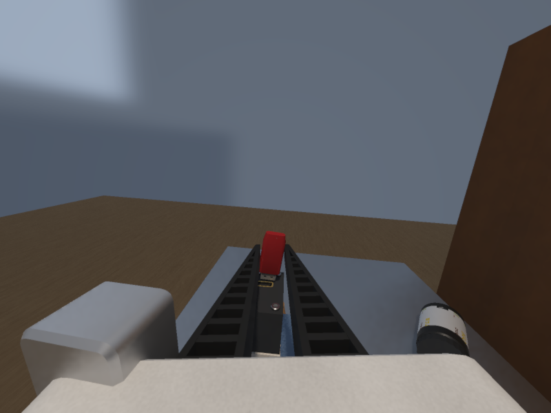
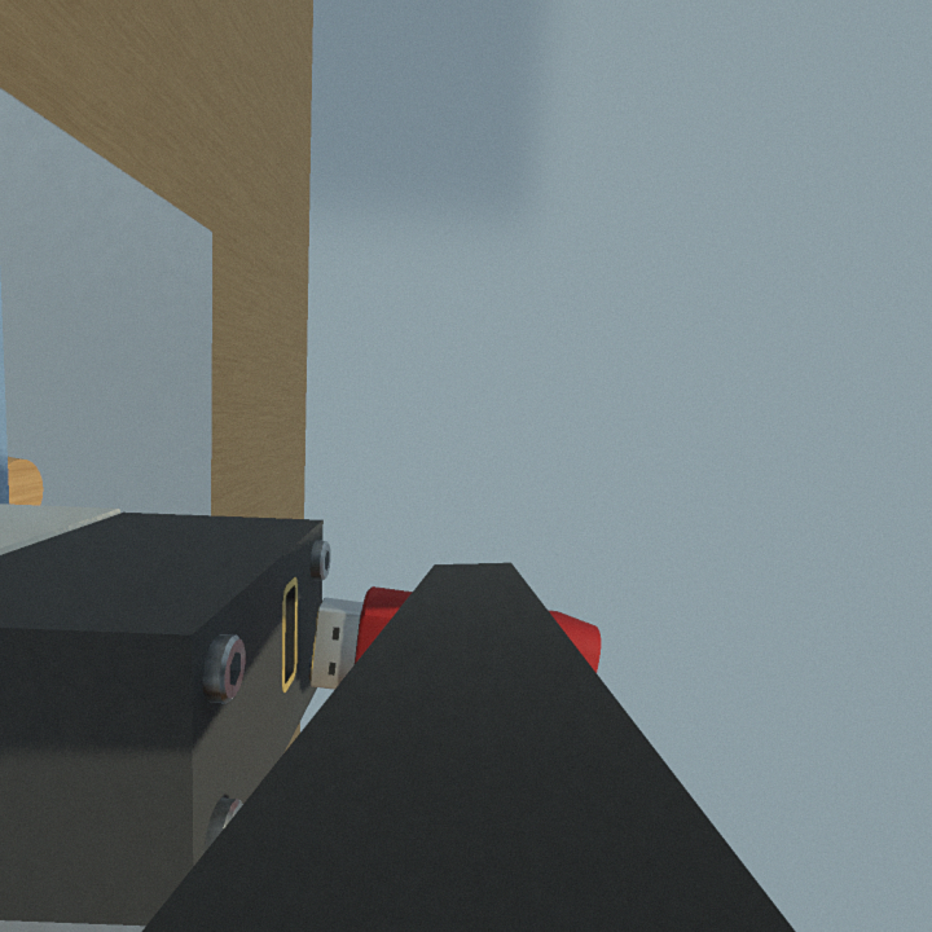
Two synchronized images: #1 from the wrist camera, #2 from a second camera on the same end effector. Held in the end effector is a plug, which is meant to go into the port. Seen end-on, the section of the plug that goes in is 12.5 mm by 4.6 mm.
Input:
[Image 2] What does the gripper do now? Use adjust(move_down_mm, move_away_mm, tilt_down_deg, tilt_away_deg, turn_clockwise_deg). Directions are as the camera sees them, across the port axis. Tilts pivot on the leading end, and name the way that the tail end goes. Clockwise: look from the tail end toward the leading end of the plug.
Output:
adjust(-0.9, -4.6, -5, -3, 4)

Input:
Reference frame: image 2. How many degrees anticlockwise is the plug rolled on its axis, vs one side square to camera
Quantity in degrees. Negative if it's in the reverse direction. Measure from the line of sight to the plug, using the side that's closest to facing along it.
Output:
+27
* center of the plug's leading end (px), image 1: (267, 278)
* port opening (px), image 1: (264, 283)
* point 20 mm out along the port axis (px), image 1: (265, 262)
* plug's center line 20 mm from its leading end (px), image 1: (271, 256)
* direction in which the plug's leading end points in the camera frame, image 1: [-0.16, 0.96, 0.24]
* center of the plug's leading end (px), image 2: (317, 641)
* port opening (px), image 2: (289, 633)
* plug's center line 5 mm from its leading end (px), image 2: (350, 645)
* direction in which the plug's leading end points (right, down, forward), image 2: [-0.99, -0.14, -0.02]
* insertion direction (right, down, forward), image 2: [-1.00, -0.04, 0.00]
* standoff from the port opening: 3 mm
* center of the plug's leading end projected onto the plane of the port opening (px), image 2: (297, 640)
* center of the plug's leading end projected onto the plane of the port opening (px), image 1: (267, 281)

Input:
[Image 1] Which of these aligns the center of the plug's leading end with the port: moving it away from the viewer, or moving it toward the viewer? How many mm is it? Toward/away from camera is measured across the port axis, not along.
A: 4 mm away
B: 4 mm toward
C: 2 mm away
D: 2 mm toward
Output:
B

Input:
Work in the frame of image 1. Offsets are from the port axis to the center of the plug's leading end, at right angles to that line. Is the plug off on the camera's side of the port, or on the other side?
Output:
the other side
